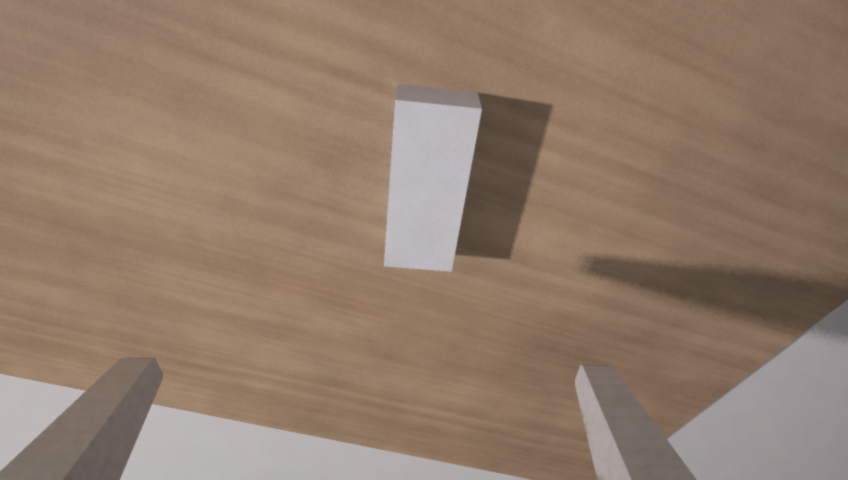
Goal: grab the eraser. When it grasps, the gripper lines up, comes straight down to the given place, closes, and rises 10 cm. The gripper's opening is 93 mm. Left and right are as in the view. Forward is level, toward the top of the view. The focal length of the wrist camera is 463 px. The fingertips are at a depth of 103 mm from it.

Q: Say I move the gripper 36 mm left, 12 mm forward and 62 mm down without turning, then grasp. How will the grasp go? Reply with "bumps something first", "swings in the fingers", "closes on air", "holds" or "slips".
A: bumps something first

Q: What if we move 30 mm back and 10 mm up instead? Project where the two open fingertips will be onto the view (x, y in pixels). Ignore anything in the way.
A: (183, 474) and (563, 479)
